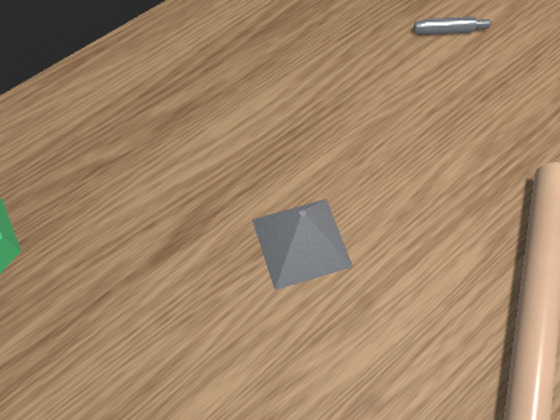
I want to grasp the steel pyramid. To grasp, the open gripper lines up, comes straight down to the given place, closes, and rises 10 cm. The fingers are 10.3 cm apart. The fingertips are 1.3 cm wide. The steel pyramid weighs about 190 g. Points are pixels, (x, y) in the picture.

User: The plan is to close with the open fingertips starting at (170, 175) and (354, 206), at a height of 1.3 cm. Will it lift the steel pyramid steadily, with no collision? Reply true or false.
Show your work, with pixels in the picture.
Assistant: Way in: clear.
The fingers overlap it by 0.6 cm from their tips.
They meet a corner or a slope.
That's too steep for friction to hold.
Answer: false
